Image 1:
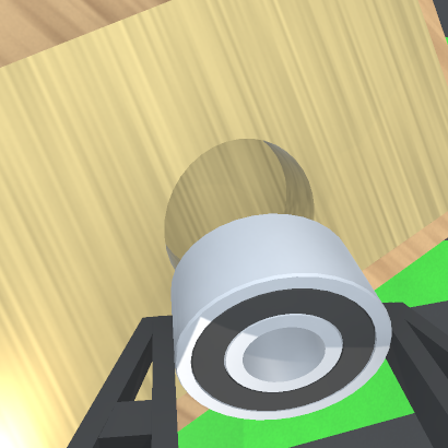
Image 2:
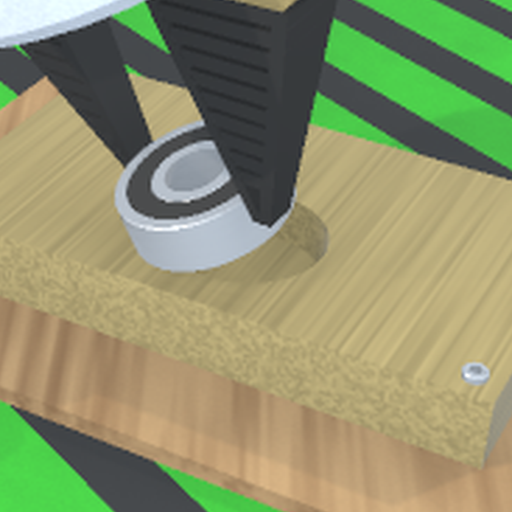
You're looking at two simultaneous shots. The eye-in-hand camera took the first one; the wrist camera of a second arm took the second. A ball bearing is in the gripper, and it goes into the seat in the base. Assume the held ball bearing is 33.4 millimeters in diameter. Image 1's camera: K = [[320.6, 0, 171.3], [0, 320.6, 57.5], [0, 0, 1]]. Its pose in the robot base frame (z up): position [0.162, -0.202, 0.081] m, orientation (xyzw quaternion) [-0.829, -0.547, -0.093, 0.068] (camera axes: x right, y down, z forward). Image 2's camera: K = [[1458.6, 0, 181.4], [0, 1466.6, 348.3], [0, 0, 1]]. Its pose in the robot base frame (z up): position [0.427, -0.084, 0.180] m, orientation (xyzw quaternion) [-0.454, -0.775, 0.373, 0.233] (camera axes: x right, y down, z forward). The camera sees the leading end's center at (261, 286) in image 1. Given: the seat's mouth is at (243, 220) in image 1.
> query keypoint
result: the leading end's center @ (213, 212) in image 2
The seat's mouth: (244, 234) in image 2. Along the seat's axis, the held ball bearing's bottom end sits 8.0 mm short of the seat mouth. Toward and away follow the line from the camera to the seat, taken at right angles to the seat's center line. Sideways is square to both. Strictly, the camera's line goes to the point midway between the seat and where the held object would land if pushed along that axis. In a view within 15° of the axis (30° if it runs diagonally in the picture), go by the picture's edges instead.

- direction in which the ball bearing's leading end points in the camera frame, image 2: [0.34, 0.70, 0.63]
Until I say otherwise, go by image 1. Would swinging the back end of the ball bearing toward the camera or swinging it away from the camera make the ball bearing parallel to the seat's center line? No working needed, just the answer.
toward
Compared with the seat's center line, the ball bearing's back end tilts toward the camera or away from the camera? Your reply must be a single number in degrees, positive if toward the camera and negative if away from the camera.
-9
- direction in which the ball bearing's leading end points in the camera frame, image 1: [-0.05, -0.32, 0.95]
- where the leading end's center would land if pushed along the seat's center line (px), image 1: (242, 259)
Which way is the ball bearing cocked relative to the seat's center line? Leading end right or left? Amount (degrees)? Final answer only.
right, 20°
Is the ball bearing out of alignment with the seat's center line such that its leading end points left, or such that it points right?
right
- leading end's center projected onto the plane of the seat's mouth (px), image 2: (212, 247)
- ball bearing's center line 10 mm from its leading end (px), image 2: (196, 172)
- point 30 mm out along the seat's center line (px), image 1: (358, 343)
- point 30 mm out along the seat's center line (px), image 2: (252, 100)
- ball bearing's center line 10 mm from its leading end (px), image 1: (282, 350)
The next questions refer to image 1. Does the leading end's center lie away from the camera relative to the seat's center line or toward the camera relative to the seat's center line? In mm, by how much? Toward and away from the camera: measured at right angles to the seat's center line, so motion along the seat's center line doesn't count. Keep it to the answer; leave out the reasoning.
away, 6.2 mm
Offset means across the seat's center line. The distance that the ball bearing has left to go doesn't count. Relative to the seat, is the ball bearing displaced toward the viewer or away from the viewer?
Away from the viewer
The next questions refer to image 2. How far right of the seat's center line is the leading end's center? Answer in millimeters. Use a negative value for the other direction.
-6.3
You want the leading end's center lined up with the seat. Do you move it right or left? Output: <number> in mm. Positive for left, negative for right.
-6.3
